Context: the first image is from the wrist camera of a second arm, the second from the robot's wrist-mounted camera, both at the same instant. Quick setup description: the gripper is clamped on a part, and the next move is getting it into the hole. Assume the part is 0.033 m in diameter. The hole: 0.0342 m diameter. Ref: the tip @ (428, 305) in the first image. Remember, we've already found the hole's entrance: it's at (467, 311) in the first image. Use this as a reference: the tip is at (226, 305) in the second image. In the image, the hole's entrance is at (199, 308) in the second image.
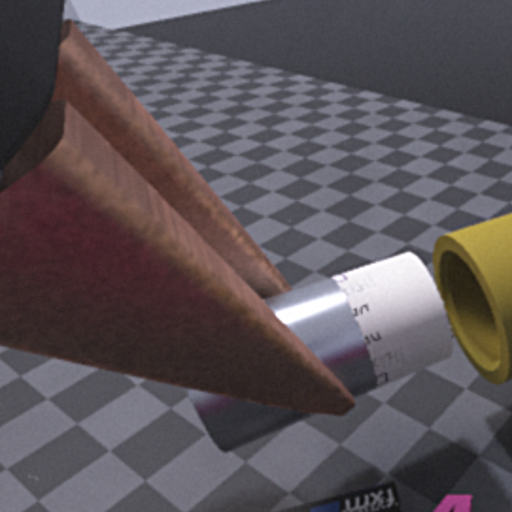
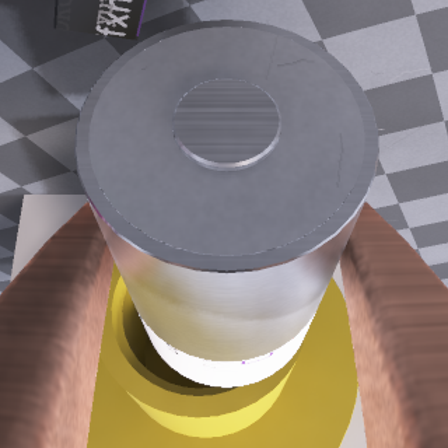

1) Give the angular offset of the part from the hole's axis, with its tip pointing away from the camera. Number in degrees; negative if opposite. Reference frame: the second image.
0

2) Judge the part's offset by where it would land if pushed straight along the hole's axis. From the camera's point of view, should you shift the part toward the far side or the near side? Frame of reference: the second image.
The far side

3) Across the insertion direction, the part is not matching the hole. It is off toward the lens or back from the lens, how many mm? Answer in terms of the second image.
Toward the lens, 3 mm.

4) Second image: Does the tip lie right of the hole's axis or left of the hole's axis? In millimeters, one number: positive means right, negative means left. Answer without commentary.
6
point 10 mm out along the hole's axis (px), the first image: (437, 323)
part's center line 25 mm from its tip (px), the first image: (344, 337)
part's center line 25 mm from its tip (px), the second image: (226, 257)
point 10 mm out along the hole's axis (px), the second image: (196, 293)
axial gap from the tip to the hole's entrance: 10 mm
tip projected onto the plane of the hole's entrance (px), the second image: (226, 319)
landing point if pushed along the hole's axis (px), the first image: (457, 294)

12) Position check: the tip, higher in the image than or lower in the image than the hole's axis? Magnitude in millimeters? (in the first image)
6 mm higher
